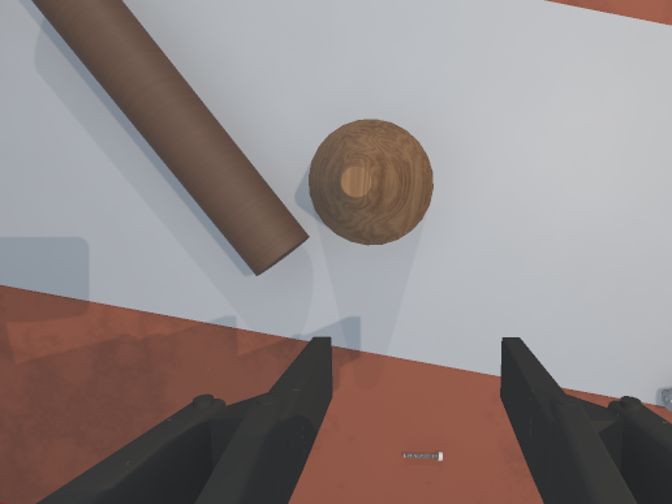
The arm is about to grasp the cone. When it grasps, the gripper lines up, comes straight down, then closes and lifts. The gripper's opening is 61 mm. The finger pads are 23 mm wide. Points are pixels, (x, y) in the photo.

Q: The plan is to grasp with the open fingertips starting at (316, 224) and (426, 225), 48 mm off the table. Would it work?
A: No
